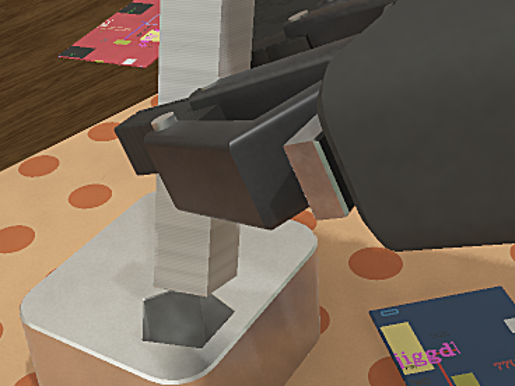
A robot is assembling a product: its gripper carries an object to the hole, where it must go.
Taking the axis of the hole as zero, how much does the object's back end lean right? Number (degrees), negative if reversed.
9
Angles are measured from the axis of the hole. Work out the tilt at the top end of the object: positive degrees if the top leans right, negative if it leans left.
+9°
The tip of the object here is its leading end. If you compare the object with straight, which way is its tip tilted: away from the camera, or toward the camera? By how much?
Toward the camera, 10 degrees
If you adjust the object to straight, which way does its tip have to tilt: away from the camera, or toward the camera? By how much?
Away from the camera, 10 degrees
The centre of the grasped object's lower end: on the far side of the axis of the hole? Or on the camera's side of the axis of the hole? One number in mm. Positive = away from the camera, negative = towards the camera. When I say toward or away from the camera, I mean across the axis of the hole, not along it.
-2.7
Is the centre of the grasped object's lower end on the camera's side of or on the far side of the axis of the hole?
Camera's side
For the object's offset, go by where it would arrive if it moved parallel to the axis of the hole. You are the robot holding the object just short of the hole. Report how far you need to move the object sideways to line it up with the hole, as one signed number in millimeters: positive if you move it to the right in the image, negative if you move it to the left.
-3.1 mm
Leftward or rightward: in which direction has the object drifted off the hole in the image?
Rightward
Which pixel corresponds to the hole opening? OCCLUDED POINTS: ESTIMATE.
(183, 315)
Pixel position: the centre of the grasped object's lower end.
(191, 276)
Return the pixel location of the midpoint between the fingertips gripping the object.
(178, 112)
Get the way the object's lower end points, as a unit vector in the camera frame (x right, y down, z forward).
[-0.03, 0.93, 0.37]
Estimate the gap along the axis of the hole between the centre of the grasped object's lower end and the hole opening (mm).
14.1
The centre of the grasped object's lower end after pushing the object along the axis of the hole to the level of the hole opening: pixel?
(197, 320)
